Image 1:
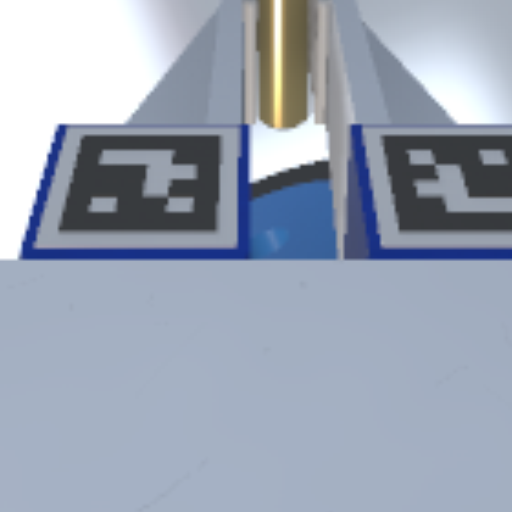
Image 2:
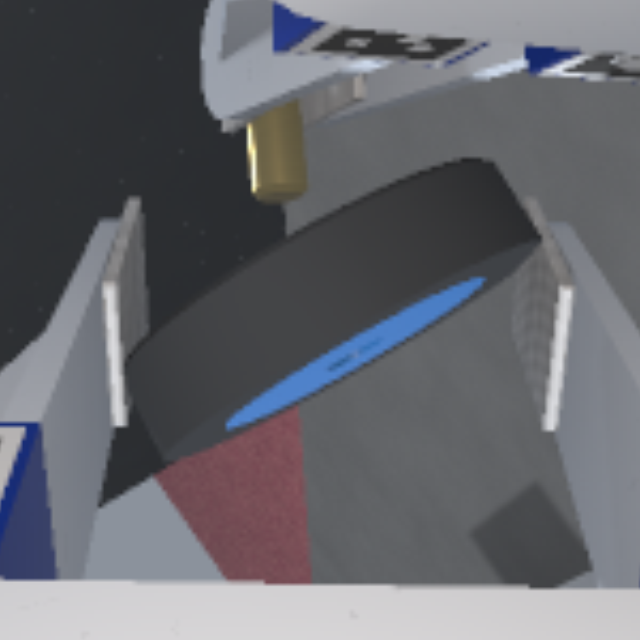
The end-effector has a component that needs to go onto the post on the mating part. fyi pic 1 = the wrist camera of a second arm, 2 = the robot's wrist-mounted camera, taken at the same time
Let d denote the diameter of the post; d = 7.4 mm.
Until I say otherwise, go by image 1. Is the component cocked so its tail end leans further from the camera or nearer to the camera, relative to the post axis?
Nearer
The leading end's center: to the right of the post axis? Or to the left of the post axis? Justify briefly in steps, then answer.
Leading end at x=263, y=243, post at x=282, y=119
Gap along the axis ≈ 12.5 mm
Pushed straight on, it lands at x=263, y=165
Its miss has a component of 19.7 px to the left
Scale that way ≈ 7.15 px/mm
Offset = 19.7 / 7.15 = 2.8 mm
Final answer: Left
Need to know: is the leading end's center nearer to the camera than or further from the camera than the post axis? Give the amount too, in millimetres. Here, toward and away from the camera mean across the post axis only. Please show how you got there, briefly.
Image 1: leading end at x=263, y=243, post at x=282, y=119
Image 2: leading end at x=307, y=272, post at x=281, y=197
Let g be the gap along the axis, d the offset away from image 1's camera, and s the offset to the right in image 1
s ≈ -2.8 mm
In image 1 it looks 16.9 mm out along the axis: 0.87 g - 0.49 d - 0.01 s = 16.9
In image 2 it looks 9.0 mm out along the axis: 0.97 g + 0.23 d + 0.1 s = 9.0
Solving: g = 12.5 mm, d = -12.3 mm
Final answer: Nearer, 12.3 mm
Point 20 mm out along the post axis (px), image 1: x=282, y=236
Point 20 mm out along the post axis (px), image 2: x=294, y=350
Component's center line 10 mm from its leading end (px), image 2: x=350, y=346
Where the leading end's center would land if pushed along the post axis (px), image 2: x=298, y=169
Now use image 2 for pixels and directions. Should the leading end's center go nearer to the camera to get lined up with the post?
No
